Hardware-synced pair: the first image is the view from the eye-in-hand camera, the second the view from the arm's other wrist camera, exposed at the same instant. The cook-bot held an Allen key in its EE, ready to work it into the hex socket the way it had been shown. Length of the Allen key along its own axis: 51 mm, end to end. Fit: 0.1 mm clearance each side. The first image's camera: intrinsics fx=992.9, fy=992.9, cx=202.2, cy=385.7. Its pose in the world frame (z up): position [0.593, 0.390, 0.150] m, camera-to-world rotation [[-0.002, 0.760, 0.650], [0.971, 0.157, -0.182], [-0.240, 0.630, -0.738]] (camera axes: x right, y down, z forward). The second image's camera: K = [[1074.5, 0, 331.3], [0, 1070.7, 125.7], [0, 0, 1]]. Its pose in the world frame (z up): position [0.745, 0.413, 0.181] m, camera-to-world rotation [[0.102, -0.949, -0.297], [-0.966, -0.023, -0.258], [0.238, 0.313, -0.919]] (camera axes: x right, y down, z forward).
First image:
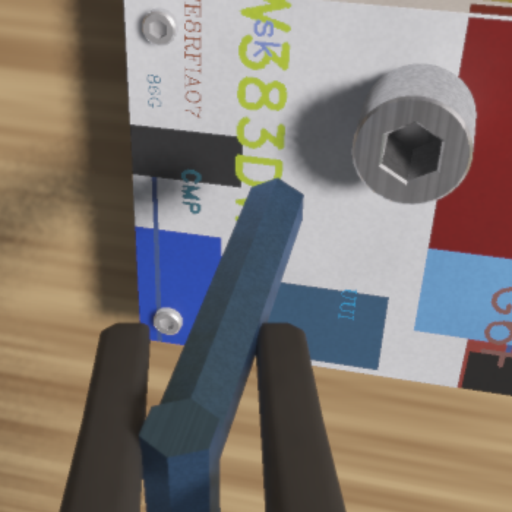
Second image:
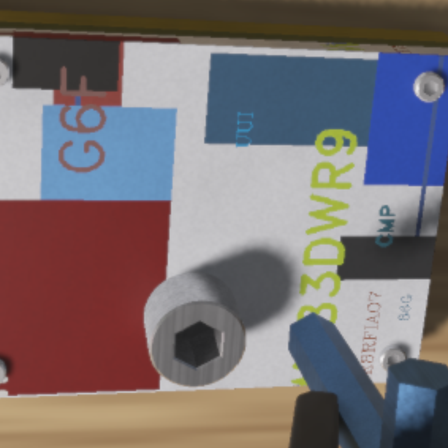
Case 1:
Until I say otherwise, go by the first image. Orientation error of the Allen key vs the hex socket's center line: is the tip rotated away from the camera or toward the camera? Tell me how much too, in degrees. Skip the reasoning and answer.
toward, 5°
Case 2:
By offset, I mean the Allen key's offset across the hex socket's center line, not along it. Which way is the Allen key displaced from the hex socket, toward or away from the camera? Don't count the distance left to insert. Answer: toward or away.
away
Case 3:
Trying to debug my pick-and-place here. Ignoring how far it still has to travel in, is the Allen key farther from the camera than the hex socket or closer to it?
Farther
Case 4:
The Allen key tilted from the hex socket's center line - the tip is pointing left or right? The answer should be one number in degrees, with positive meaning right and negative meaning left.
1
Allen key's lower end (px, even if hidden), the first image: [277, 201]
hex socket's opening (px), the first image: [411, 153]
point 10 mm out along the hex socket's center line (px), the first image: [404, 189]
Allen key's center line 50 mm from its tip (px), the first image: [172, 475]
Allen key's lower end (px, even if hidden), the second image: [310, 334]
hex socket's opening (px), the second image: [198, 345]
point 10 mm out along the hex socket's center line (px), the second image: [206, 377]
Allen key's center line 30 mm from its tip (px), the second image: [366, 428]
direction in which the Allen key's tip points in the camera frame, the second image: [-0.27, -0.24, 0.93]
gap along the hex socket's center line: 7.4 mm
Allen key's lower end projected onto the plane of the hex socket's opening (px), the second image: [300, 313]
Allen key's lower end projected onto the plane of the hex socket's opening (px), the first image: [287, 176]
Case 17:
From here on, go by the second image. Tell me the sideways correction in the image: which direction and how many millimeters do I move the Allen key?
Left, 17.5 mm
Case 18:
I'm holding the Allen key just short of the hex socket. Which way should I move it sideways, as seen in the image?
Left.
